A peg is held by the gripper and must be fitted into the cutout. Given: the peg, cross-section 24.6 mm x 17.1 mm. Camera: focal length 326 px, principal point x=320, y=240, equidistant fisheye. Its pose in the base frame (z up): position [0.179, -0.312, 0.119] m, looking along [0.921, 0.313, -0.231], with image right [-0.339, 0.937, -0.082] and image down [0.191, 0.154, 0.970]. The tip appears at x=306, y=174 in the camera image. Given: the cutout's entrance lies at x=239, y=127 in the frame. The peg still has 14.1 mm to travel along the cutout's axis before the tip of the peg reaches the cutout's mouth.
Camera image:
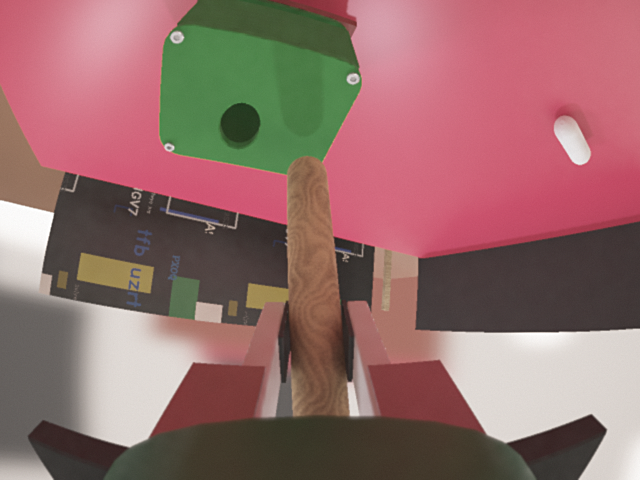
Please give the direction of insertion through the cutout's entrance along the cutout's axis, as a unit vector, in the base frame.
[0.34, 0.00, -0.94]

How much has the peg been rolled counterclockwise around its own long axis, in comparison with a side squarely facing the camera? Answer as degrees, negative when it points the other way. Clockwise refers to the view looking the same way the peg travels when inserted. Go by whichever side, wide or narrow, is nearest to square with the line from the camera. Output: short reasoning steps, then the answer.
Across its tip, its midline runs from x=290, y=175 to x=323, y=174
Square to the camera, that would run from x=290, y=175 to x=323, y=173
So it's rolled about 1° clockwise
=> -1

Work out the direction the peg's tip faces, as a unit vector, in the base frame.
[0.34, -0.03, -0.94]

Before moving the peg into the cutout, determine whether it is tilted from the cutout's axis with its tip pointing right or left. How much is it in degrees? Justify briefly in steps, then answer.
Tip at x=306, y=174
50 mm back along its center line: x=313, y=282
If it were straight, that would be at x=309, y=281
The difference has a component of 3.8 px right
At about 2.88 px/mm, that's 3.8 / 2.88 = 1.3 mm
Its rear end leans asin(1.3 / 50) = 1° that way, so its tip points left
=> left, 1°

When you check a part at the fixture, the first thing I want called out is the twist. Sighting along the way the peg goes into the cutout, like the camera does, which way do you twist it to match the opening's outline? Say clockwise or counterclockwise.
clockwise

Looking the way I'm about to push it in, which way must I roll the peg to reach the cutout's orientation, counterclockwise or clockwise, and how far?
Clockwise, 20°.

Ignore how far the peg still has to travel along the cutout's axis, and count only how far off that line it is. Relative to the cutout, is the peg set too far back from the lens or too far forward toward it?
Too far back from the lens, 12.2 mm.

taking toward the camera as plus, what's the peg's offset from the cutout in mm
-12.2 mm

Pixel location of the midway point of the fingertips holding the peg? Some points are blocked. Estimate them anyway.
x=316, y=320

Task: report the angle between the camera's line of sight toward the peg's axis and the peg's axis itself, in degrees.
47°

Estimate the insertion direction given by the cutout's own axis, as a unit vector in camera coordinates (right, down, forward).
[-0.04, -0.84, 0.53]

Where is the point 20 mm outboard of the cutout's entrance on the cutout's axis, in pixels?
x=232, y=158

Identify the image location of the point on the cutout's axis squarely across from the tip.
x=234, y=148
